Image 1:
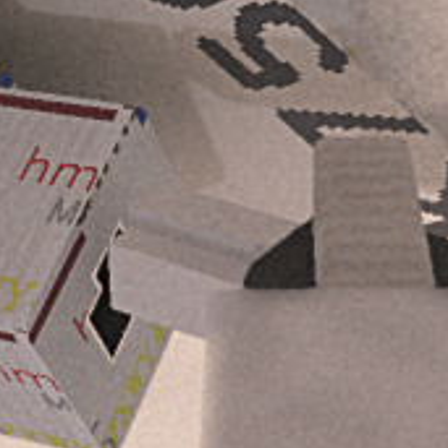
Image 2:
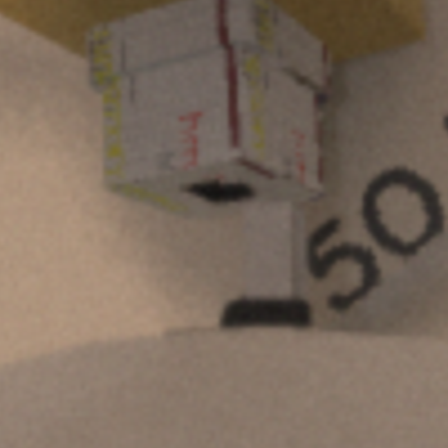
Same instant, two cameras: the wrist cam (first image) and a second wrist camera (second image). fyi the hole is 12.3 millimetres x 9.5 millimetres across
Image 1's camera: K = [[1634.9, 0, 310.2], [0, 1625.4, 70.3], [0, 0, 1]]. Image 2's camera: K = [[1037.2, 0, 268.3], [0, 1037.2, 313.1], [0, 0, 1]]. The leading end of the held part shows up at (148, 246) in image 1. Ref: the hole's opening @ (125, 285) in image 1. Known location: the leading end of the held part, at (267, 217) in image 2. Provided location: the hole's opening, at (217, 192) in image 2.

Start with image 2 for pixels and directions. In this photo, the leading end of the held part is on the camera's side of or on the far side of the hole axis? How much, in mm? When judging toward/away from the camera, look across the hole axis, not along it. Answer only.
Camera's side, 4.5 mm
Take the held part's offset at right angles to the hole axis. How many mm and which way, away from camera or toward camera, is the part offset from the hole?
4.5 mm toward the camera.
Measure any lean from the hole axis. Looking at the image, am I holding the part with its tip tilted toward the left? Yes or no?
No
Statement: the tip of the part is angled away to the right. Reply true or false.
true
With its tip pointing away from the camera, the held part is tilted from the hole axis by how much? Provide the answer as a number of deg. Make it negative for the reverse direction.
9
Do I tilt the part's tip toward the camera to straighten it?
Yes.
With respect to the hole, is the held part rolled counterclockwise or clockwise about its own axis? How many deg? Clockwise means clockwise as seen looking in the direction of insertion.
Clockwise, 28 degrees
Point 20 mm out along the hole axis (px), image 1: (319, 321)
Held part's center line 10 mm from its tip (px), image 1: (240, 276)
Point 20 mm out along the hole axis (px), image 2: (223, 321)
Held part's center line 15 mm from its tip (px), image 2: (268, 313)
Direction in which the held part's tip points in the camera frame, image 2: [-0.01, -0.95, 0.31]
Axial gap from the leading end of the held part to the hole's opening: 5.4 mm
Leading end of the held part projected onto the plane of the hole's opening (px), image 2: (265, 181)
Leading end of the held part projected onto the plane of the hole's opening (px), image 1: (95, 237)
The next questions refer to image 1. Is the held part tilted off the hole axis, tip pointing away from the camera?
Yes
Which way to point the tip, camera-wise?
Toward the camera.
